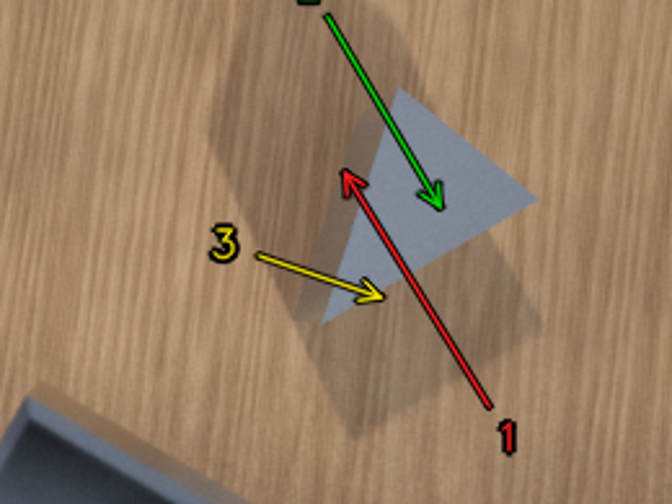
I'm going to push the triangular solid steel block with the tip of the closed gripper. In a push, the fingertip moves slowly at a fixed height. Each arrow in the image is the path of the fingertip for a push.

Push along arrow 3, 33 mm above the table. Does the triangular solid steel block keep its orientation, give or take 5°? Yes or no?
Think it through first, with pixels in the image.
The push goes from [258, 255] to [380, 297].
In the image, it goes mostly right.
The center of mass is at [396, 210]. Projected to the push's height, it's at [412, 205].
The push's line passes below the center of mass.
Pushing right, below the center of mass, turns it counterclockwise.
Answer: No
